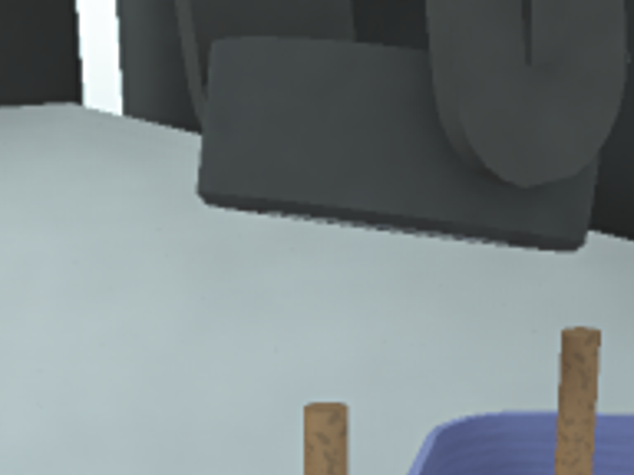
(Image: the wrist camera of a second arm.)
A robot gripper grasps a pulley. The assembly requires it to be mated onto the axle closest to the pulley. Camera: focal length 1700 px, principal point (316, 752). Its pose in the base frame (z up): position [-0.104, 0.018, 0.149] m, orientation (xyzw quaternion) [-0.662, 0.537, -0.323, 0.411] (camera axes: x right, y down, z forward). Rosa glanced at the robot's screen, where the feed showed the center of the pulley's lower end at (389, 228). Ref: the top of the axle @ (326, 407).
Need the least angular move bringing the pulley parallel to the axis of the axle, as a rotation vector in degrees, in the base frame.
[-6, -12, 0]

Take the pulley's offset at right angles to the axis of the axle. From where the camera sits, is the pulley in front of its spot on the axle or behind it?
behind

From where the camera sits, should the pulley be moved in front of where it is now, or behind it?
in front

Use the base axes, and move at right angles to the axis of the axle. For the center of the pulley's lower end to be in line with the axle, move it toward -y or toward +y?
+y

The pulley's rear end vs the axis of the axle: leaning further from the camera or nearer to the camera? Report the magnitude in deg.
11° further

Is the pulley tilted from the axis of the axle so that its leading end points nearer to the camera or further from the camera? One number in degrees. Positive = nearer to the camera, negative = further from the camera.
+11

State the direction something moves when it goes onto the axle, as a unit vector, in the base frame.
[0.00, 0.00, -1.00]

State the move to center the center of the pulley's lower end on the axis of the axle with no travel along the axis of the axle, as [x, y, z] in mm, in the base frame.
[-8.8, 3.5, 0.0]

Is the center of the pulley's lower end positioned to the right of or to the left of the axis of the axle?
Right

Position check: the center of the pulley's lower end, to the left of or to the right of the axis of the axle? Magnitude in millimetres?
5 mm right

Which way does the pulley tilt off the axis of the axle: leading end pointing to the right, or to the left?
Left

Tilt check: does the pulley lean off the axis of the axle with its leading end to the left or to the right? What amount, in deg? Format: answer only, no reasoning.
8° left

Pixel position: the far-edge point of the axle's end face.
(326, 401)

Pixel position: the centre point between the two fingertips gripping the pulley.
(401, 172)

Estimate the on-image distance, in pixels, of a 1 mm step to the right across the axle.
12.5

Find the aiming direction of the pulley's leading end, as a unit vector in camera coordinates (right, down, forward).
[-0.12, 0.95, 0.28]

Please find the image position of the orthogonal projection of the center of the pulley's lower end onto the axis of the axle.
(324, 248)
